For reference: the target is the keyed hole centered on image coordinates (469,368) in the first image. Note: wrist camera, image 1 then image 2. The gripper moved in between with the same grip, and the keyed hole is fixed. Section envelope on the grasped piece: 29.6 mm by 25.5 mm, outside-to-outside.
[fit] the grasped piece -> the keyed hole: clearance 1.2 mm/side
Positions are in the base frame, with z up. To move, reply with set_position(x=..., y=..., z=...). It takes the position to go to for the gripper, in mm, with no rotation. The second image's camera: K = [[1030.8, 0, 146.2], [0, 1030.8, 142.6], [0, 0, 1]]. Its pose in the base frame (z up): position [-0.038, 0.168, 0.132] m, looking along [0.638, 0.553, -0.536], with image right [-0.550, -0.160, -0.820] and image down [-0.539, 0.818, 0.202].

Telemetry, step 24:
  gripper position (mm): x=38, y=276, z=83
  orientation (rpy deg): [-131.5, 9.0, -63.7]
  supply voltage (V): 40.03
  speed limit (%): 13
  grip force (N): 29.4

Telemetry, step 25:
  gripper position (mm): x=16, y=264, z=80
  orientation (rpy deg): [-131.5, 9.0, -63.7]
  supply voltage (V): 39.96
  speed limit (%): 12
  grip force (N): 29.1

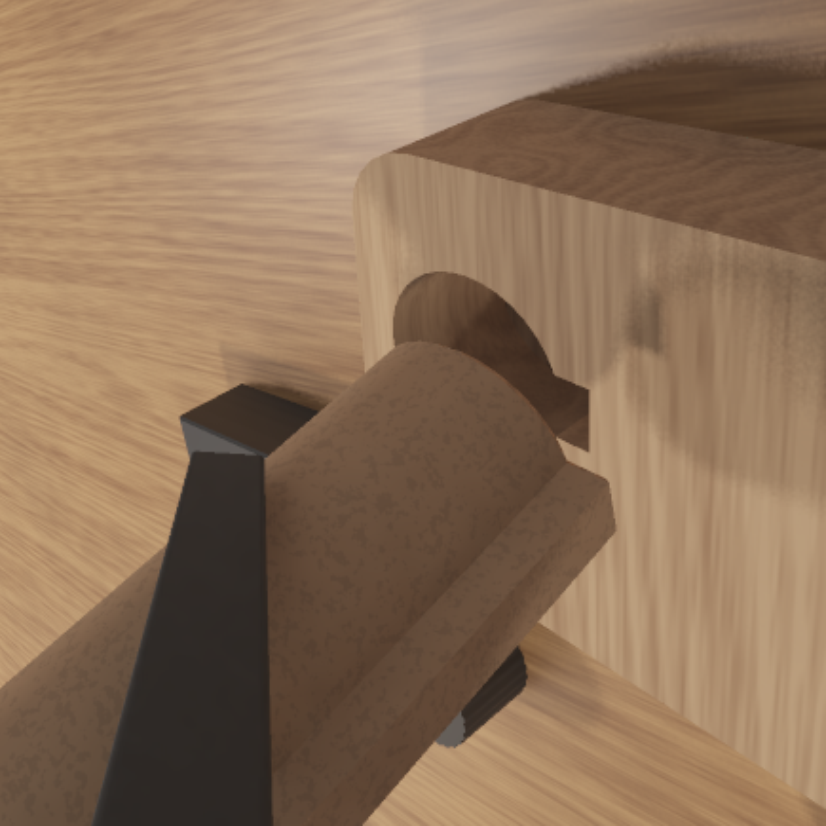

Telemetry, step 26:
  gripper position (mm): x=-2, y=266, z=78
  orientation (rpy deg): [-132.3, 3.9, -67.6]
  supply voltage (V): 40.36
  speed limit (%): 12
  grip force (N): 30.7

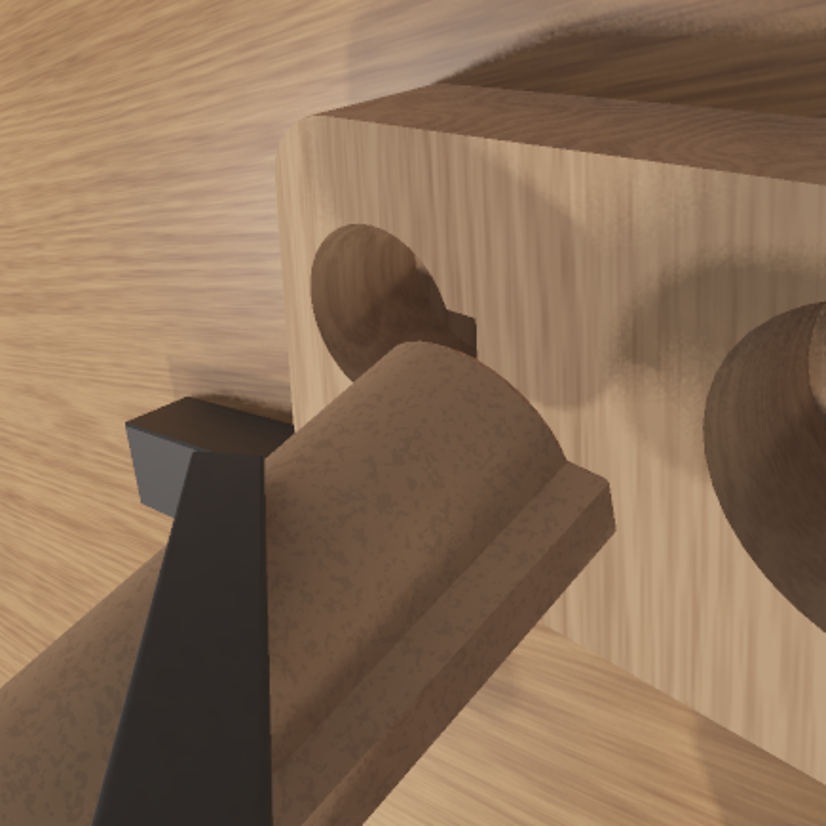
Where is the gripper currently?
x=-2, y=266, z=78
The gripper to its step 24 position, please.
set_position(x=38, y=276, z=83)
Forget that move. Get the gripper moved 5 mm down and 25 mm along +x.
set_position(x=23, y=266, z=73)
